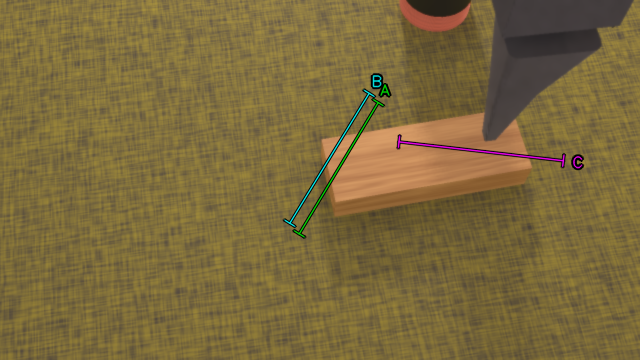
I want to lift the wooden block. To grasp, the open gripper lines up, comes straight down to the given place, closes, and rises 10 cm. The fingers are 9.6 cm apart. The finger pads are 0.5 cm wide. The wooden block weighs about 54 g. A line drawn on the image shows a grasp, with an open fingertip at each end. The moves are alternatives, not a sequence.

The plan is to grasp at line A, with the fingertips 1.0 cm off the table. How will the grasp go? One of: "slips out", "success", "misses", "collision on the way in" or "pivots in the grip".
slips out

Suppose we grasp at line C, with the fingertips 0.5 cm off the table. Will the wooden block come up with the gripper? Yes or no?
No
